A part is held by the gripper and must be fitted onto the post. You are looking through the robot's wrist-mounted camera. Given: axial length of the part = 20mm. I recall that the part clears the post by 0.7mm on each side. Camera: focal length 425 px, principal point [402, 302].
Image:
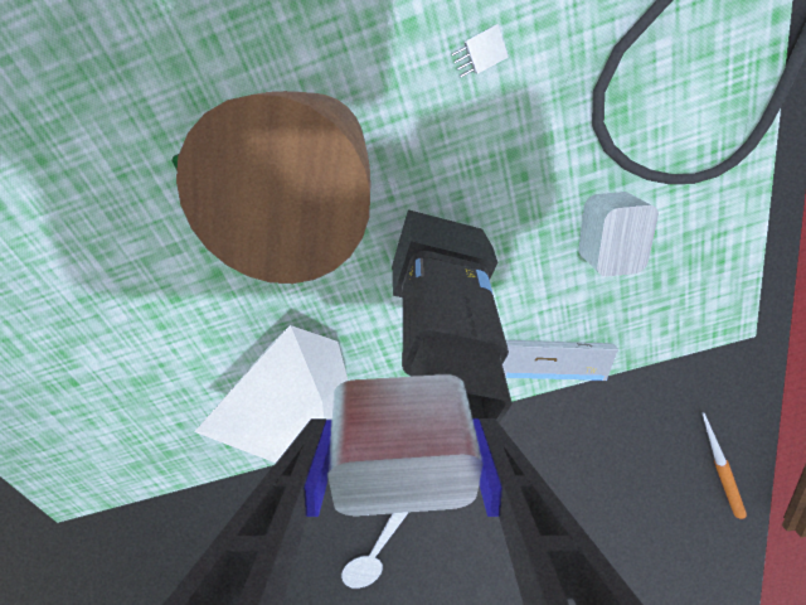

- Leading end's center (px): [399, 406]
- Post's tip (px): [461, 410]
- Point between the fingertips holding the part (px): [403, 430]
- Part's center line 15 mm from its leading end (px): [404, 464]
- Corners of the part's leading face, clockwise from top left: [331, 379], [466, 372], [458, 429], [340, 436]
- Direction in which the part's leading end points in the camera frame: [-0.07, -0.62, 0.78]
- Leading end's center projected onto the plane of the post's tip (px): [399, 376]
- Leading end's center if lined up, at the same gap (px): [465, 440]
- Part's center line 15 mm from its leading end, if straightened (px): [399, 464]
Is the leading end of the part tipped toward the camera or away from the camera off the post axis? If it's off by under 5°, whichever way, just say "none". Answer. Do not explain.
none
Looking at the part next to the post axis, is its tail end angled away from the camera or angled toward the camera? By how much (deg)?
Away, 1°
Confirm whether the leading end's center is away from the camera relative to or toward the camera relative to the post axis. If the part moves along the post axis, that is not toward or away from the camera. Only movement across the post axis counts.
Toward
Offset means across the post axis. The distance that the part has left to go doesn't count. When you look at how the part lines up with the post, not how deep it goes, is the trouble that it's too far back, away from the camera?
No
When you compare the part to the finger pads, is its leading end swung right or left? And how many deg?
Left, 4°
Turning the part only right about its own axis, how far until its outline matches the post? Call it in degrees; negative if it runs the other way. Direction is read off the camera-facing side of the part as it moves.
16
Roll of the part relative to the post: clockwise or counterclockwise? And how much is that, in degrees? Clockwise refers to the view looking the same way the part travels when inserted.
Counterclockwise, 16°
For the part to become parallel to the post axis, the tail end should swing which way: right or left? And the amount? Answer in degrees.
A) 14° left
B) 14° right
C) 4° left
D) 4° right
C
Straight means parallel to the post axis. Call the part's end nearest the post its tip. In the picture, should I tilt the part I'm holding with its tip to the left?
No
